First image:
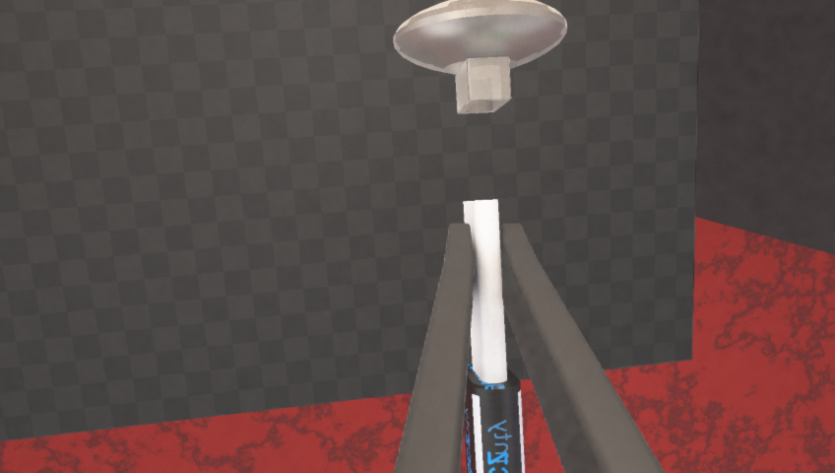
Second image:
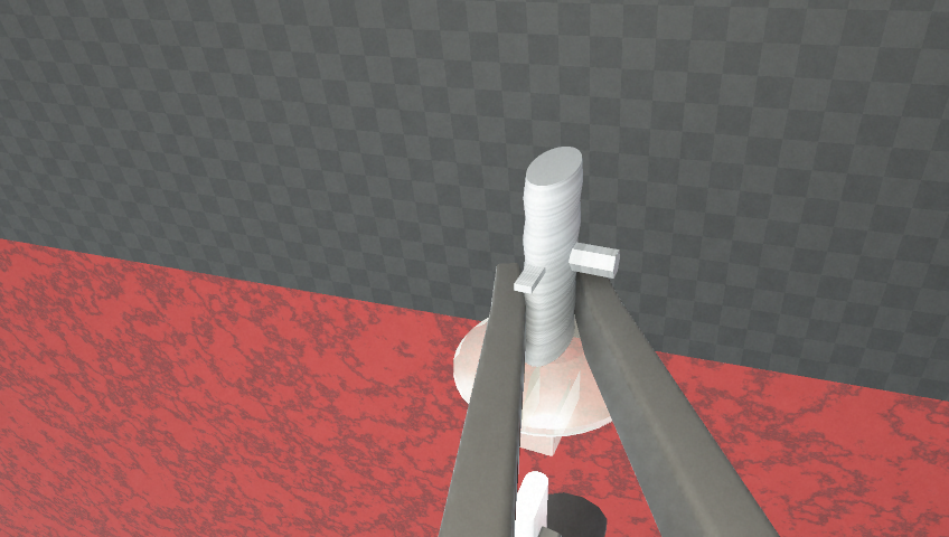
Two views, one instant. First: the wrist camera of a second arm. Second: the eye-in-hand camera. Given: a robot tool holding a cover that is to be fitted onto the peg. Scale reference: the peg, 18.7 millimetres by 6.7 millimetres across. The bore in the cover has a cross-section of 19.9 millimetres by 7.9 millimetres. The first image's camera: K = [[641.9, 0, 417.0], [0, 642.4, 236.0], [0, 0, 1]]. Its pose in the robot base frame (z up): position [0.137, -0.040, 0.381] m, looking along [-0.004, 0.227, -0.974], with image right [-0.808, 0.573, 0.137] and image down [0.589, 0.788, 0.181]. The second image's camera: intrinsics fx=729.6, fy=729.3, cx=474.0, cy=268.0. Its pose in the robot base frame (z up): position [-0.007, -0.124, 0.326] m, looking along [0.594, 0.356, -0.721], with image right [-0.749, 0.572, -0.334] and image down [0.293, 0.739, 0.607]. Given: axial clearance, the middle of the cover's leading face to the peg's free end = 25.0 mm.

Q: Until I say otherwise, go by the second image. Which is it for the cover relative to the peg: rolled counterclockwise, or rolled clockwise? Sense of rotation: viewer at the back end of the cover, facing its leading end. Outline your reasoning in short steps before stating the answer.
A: Across its leading end, its midline runs from (526, 415) to (566, 426)
Matched to the peg, that would run from (525, 416) to (566, 426)
So it's rolled about 2° clockwise
Answer: clockwise
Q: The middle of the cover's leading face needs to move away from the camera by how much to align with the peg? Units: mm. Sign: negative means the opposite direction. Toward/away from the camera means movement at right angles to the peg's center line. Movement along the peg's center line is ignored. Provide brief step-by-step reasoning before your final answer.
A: The second image: leading end at (546, 421), peg at (529, 496)
The first image: leading end at (482, 107), peg at (479, 200)
Let g be the gap along the axis, d the offset away from the second image's camera, and s the offset to the right in the second image
s ≈ 3.9 mm
In the second image it looks 18.6 mm out along the axis: 0.66 g + 0.75 d - 0.01 s = 18.6
In the first image it looks 25.0 mm out along the axis: 1.0 g = 25.0
Solving: g = 25.0 mm, d = 2.9 mm
Answer: -2.9
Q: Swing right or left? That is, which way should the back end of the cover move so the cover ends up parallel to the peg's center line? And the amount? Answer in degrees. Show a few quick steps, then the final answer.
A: Leading end at (546, 421)
50 mm back along its center line: (551, 252)
If it were straight, that would be at (551, 252)
The difference has a component of 0.0 px right
At about 4.54 px/mm, that's 0.0 / 4.54 = 0.0 mm
Its back end leans asin(0.0 / 50) = 0° that way
Answer: 0 degrees
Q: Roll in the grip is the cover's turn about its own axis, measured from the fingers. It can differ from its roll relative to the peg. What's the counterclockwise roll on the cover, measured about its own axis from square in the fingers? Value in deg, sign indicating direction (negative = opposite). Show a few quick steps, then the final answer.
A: Across its leading end, its midline runs from (526, 415) to (566, 426)
Square in the fingers, that would run from (524, 421) to (567, 420)
So it's rolled about 25° clockwise
Answer: -25
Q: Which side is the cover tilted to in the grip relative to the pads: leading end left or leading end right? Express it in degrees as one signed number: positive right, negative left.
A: 0
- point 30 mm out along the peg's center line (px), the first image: (473, 86)
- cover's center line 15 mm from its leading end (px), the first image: (479, 50)
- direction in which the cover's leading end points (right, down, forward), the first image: [0.06, 1.00, 0.05]
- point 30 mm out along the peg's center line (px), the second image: (531, 413)
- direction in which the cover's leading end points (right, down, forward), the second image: [0.03, 0.86, 0.52]
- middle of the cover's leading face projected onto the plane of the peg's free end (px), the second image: (543, 489)
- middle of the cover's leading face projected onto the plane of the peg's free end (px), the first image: (487, 200)
